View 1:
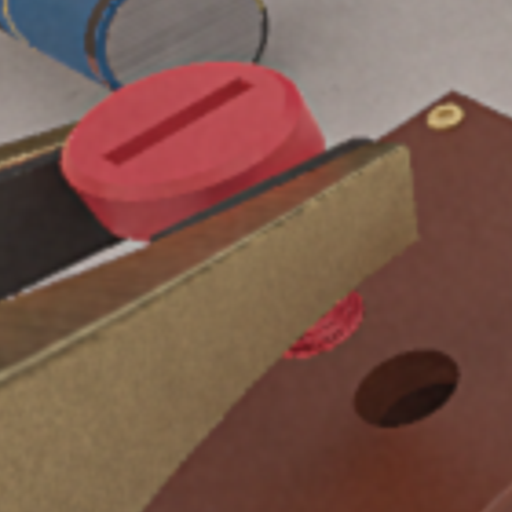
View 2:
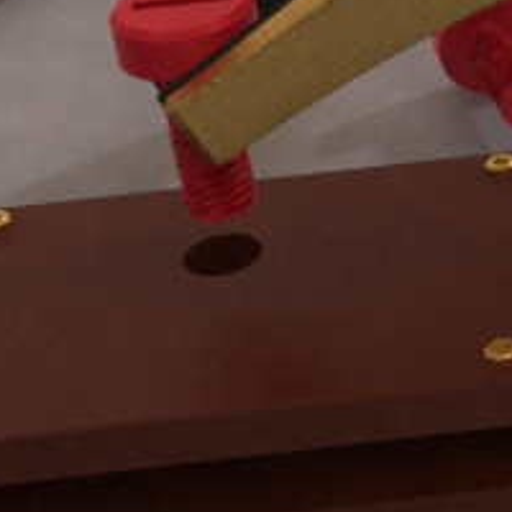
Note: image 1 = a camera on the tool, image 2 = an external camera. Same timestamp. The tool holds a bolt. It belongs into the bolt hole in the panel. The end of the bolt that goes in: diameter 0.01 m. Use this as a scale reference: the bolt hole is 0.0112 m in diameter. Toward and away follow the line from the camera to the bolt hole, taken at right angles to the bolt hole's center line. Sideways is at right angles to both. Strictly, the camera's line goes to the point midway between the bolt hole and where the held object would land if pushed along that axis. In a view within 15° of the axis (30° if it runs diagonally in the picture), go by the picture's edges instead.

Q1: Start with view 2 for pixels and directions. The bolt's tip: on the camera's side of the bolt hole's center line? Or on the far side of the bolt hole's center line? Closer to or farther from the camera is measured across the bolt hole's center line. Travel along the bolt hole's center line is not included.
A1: camera's side
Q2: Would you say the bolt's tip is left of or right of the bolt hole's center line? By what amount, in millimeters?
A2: right, 1.3 mm
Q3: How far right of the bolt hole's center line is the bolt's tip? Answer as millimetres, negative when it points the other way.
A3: 1.3
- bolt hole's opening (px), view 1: [407, 387]
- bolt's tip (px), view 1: [316, 323]
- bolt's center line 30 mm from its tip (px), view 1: [187, 129]
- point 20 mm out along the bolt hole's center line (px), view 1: [342, 279]
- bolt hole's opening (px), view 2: [222, 254]
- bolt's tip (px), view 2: [221, 203]
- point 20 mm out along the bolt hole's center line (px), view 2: [196, 132]
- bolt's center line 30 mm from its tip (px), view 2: [182, 9]
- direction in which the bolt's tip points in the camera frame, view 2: [0.08, 0.87, 0.49]
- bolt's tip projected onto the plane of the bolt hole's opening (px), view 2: [236, 274]
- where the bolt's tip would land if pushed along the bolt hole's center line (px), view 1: [355, 383]
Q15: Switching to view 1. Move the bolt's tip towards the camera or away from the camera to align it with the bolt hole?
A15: towards
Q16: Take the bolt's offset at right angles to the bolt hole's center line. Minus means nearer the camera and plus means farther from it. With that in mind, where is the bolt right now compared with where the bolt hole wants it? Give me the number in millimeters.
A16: +4.5 mm
